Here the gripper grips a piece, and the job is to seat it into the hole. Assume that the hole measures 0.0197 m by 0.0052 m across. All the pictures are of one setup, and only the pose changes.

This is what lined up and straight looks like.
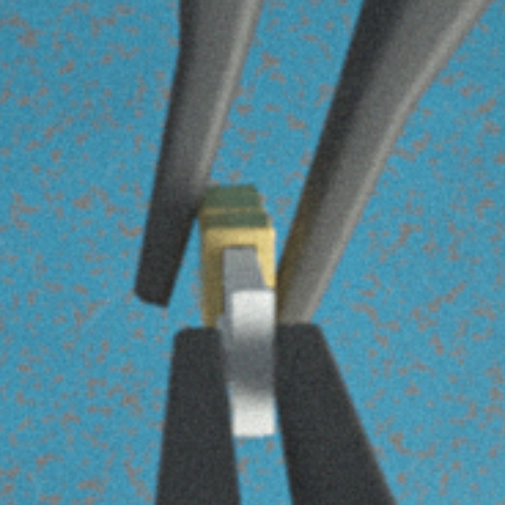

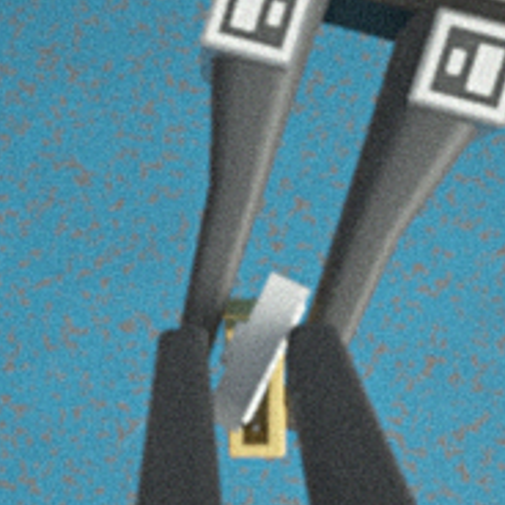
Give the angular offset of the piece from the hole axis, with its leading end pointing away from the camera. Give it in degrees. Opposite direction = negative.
+20.5
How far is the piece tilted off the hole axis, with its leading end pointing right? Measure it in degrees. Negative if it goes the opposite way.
+2.6
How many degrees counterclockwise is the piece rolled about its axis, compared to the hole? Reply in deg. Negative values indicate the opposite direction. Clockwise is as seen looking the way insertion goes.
-26.8
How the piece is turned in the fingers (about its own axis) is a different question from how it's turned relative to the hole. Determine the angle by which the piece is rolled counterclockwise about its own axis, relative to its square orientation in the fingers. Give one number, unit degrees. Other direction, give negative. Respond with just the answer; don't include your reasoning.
-28.9
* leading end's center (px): (261, 358)
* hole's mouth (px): (255, 394)
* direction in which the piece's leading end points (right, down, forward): [0.25, 0.11, 0.96]
